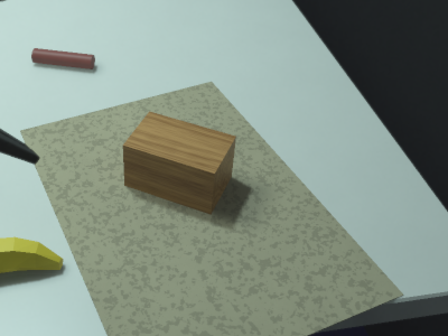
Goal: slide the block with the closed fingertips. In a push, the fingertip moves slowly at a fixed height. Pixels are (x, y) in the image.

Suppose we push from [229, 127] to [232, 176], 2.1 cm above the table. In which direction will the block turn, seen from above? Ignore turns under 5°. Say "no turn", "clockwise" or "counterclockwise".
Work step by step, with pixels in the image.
In the image, it goes mostly down.
The center of mass is at [179, 161].
The push's line passes right of the center of mass.
Pushing down, right of the center of mass, turns it clockwise.
Answer: clockwise
